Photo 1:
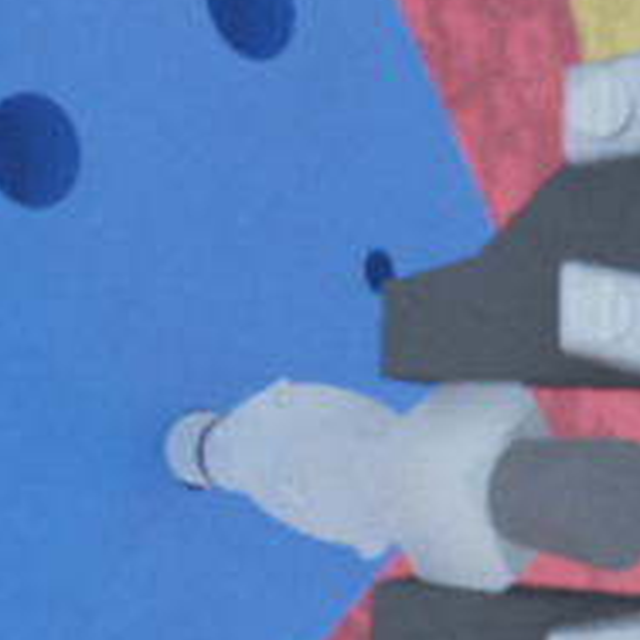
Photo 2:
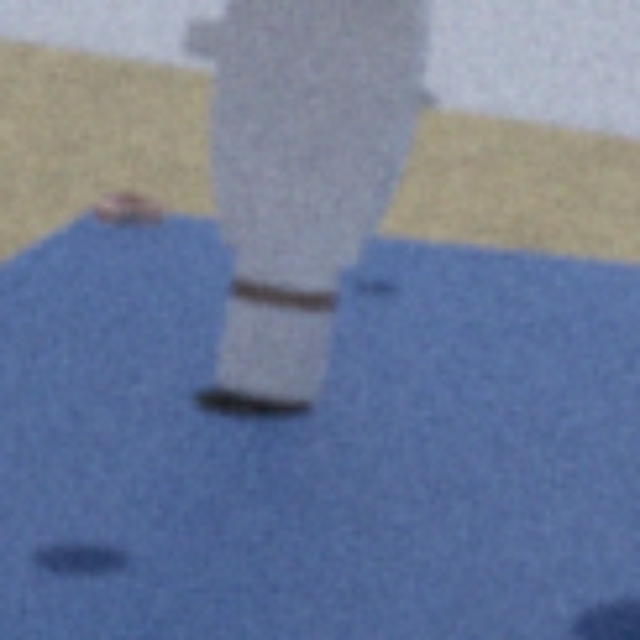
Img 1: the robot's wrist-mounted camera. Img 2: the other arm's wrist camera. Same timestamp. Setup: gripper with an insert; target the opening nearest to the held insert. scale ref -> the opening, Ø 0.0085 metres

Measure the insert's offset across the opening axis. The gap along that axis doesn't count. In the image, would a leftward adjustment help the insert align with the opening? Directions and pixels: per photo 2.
Yes
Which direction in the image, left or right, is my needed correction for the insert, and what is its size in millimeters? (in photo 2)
Left, 1 mm
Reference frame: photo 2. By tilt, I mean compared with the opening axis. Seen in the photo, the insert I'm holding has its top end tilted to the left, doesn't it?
No
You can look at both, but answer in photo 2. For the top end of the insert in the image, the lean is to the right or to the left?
right
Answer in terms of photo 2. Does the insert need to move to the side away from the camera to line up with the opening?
No
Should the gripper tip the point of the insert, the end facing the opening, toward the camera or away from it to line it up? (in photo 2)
Away from it
